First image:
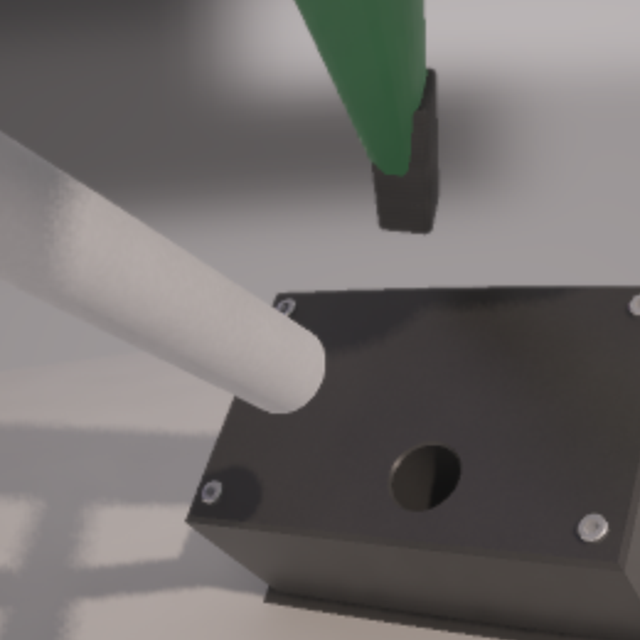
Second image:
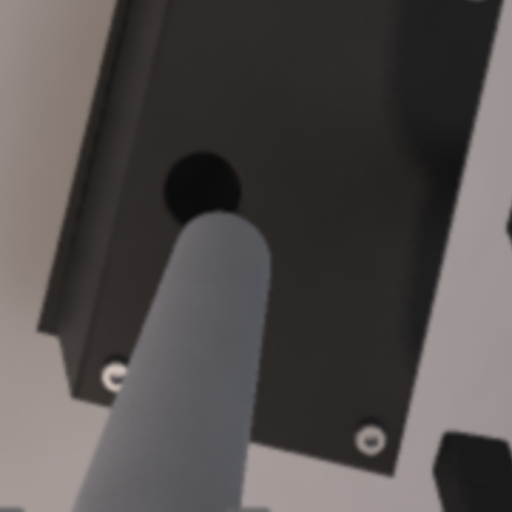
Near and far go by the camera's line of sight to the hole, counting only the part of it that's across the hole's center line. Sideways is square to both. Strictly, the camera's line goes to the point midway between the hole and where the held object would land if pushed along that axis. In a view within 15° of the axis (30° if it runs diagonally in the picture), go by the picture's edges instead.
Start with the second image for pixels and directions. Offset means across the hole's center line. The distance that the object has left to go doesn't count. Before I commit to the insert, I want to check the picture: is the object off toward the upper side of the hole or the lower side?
It's off toward the upper side in the picture.

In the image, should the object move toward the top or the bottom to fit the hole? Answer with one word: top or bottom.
bottom

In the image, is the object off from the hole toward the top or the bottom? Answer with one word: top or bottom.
top

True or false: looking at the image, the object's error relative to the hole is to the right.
False

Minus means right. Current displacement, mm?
5.4 mm

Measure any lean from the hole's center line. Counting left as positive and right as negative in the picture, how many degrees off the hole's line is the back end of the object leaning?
16°

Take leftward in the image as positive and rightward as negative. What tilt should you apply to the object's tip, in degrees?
16°
